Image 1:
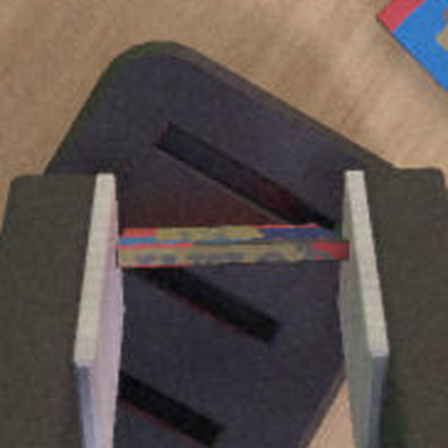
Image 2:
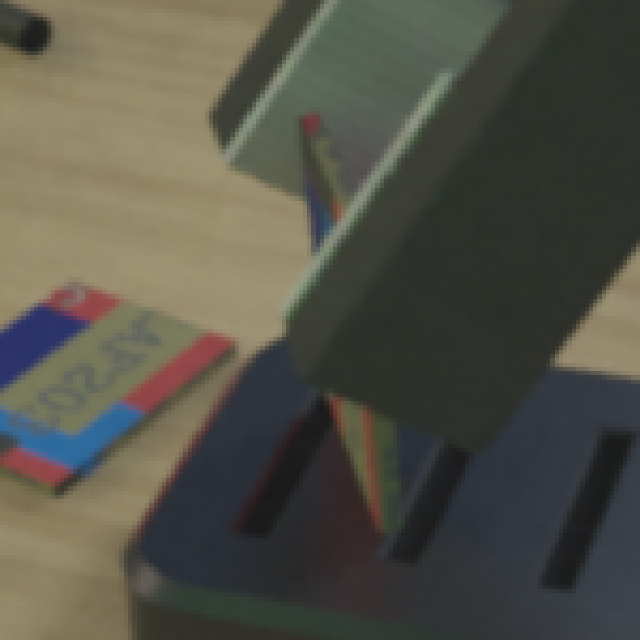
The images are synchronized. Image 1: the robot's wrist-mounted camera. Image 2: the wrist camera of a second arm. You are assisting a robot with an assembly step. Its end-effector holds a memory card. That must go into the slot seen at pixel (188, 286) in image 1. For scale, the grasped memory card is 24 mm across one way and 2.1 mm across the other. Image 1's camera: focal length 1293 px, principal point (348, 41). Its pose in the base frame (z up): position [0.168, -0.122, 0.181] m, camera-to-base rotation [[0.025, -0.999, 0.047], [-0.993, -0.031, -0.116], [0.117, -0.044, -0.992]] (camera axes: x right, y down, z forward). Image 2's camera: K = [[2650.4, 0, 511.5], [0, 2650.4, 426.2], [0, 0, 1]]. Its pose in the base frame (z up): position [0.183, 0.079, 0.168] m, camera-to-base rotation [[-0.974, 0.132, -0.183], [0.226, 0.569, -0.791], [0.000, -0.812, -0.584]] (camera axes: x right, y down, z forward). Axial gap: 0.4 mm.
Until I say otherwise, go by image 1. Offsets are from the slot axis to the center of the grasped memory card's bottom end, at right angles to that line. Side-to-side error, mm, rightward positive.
4.1 mm

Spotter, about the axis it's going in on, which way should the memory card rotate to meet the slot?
Clockwise

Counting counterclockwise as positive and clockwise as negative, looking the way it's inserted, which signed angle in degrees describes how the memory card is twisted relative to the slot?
31°
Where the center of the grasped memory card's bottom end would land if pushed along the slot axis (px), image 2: (364, 465)
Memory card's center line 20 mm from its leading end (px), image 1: (229, 246)
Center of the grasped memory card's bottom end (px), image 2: (363, 462)
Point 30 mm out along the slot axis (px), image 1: (187, 328)

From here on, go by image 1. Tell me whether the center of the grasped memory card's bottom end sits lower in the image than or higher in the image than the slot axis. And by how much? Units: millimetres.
6.5 mm higher

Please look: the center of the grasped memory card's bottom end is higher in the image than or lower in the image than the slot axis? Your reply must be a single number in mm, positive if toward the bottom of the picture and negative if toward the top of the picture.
-6.5
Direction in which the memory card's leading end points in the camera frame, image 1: [-0.14, 0.09, 0.99]

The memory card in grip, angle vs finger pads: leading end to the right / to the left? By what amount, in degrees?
3° left
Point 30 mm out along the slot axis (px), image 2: (433, 212)
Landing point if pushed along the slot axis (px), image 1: (221, 234)
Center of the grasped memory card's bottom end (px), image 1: (221, 235)

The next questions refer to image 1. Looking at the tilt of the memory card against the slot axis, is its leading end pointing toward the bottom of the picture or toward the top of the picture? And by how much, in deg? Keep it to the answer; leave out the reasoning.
2° down

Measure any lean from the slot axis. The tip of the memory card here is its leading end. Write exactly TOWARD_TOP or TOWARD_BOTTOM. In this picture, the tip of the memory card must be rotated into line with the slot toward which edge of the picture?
TOWARD_TOP
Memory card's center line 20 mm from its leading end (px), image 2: (346, 287)
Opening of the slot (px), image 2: (438, 480)

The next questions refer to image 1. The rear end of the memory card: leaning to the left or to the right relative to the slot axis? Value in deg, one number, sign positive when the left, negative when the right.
-1
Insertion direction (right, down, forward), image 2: [0.00, 0.81, 0.58]
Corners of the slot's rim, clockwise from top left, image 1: (108, 227), (280, 324), (267, 346), (95, 249)

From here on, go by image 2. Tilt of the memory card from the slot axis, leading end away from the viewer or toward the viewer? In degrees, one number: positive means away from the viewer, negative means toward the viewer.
-1
